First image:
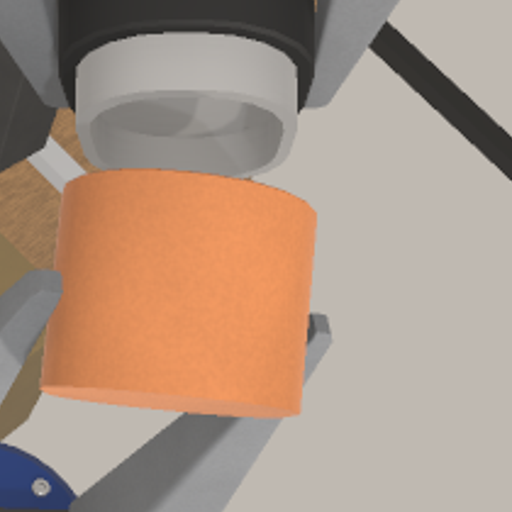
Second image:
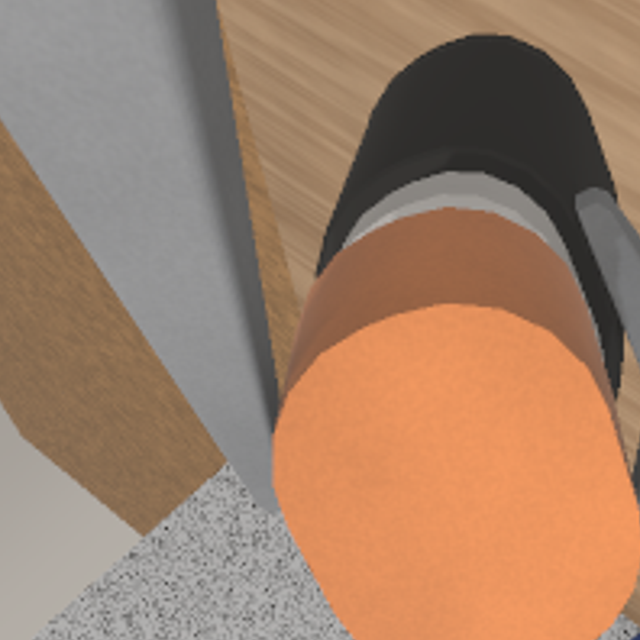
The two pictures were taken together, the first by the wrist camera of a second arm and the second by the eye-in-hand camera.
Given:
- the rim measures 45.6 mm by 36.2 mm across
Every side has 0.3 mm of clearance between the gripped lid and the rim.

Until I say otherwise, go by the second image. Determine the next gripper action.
Tilt the gripped lid's tail end 5° left and 3° farther from the camera, pivoting on its leading end. Twist it 5° counterclockwise, as seen from its tail end. Then push it straight on.
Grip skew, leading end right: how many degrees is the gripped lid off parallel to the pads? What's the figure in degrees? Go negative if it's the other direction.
-1
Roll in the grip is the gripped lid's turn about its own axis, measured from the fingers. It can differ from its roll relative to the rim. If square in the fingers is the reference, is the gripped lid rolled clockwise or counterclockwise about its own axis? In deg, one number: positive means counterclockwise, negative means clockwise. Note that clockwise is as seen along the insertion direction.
+23
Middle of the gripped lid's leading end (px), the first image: [186, 217]
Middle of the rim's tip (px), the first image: [186, 143]
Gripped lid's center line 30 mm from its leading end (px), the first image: [169, 393]
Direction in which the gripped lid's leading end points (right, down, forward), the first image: [0.10, -0.99, 0.10]
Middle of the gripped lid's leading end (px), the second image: [460, 404]
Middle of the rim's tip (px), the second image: [467, 362]
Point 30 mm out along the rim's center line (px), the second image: [449, 467]
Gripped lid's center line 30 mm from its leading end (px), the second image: [462, 511]
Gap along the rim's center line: 13 mm
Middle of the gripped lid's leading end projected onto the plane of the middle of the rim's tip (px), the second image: [467, 362]
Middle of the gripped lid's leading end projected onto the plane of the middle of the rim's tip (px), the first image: [186, 143]
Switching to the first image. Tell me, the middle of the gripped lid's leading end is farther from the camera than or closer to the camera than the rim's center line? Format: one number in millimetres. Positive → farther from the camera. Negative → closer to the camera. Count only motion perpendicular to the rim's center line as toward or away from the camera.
0
